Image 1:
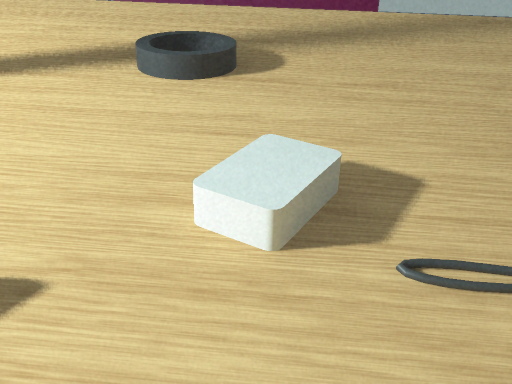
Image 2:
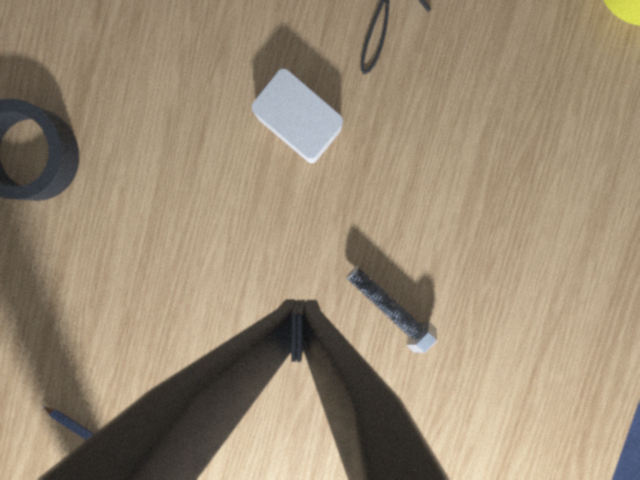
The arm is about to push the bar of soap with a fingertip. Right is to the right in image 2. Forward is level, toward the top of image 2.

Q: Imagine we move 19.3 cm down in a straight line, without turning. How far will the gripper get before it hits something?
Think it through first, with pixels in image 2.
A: Path of the gripper's tip: (300, 319) to (313, 263)
Height above the table: 19.9 cm to 0.6 cm
Nothing is in the way.
Answer: All the way
